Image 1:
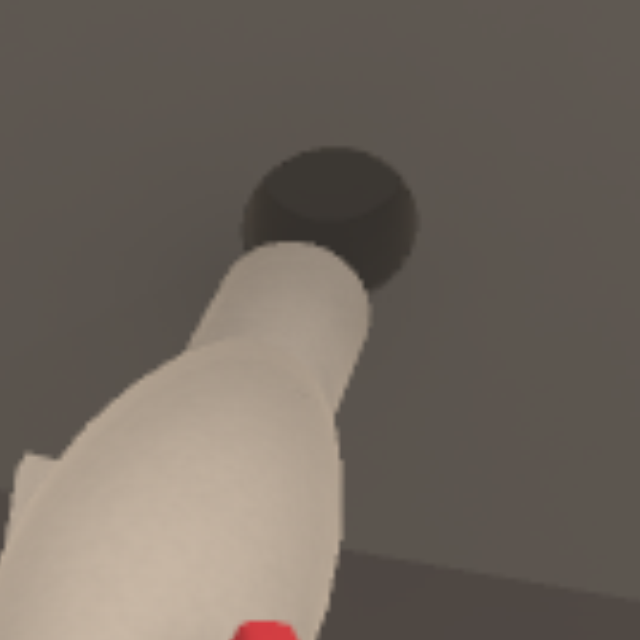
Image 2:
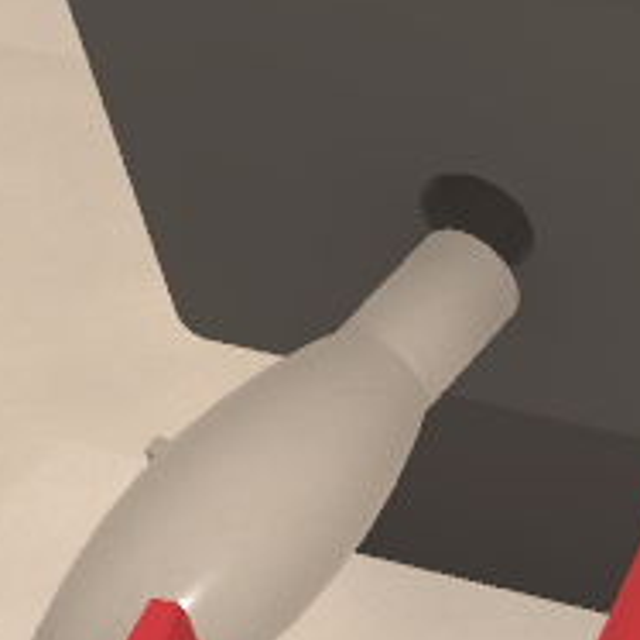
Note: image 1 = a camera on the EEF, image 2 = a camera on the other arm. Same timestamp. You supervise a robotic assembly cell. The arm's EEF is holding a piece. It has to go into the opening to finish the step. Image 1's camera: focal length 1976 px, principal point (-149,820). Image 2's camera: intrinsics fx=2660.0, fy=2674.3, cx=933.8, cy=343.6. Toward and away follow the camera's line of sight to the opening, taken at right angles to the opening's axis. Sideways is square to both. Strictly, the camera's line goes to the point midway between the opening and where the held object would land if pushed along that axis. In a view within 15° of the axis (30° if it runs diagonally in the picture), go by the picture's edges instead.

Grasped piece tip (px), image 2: (473,272)
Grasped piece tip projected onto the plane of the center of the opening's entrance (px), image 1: (294,303)
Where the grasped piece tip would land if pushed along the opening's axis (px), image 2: (478,265)

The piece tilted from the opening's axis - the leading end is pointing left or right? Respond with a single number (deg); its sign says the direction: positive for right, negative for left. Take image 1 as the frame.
+9

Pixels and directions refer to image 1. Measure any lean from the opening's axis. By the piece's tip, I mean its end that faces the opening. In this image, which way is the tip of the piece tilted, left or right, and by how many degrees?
Right, 9 degrees

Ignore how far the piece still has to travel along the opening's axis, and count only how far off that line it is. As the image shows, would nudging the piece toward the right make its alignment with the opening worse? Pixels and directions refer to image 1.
No

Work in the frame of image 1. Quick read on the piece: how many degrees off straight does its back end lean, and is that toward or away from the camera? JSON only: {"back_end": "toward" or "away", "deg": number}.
{"back_end": "toward", "deg": 2}

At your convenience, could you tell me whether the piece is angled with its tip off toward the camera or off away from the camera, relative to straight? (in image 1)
Away
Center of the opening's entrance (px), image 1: (328,228)
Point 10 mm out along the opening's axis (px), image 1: (323,300)
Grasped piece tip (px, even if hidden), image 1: (293,310)
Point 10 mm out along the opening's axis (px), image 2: (429,294)
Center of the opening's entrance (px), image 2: (477,220)
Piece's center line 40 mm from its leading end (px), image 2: (200,567)
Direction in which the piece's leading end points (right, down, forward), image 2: [0.47, -0.64, 0.61]

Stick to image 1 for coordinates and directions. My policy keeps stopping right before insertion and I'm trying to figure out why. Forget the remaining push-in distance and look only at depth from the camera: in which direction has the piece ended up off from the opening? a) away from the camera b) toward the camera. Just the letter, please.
a
